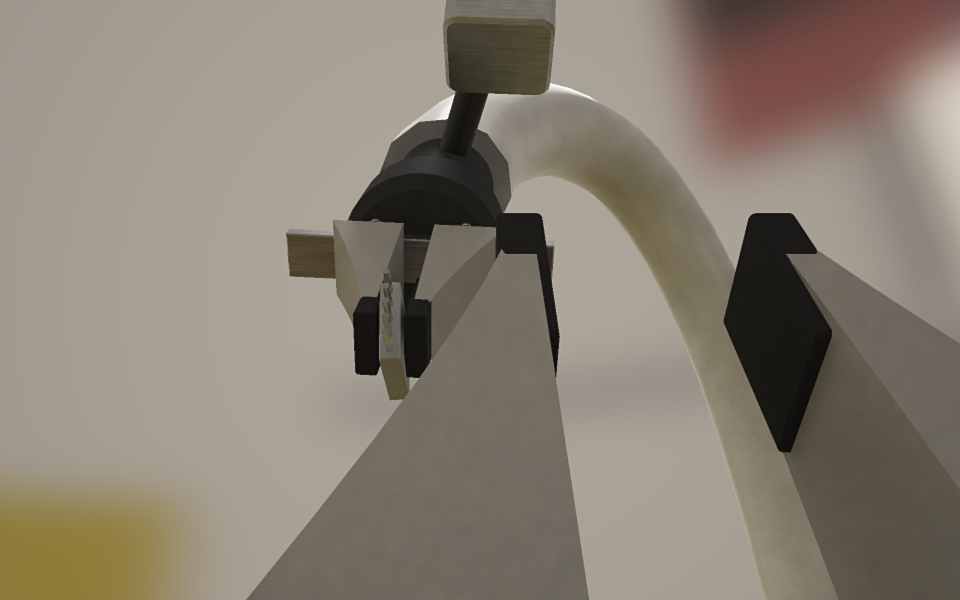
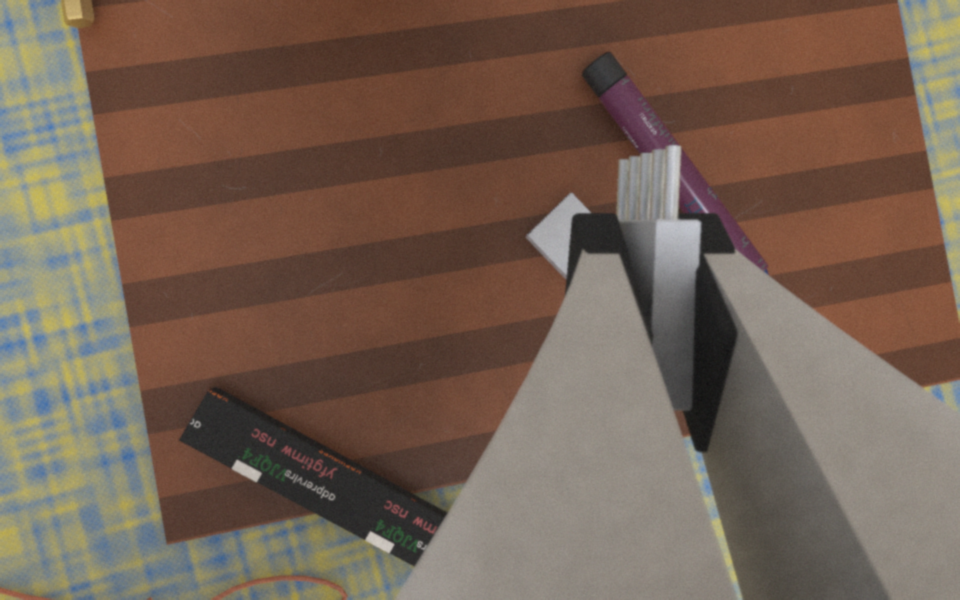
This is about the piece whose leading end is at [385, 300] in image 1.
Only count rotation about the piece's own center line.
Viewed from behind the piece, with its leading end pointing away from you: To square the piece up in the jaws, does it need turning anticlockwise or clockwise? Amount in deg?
7 degrees anticlockwise
